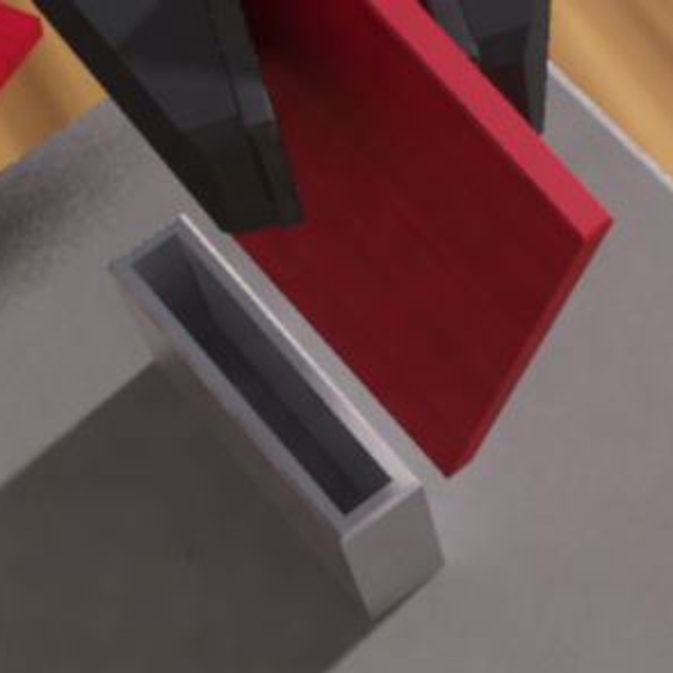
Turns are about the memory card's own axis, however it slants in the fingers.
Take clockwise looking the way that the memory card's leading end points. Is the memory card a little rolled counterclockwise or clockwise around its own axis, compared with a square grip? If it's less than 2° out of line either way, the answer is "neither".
counterclockwise

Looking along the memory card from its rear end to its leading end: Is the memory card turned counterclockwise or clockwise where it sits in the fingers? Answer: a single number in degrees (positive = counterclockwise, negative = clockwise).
25
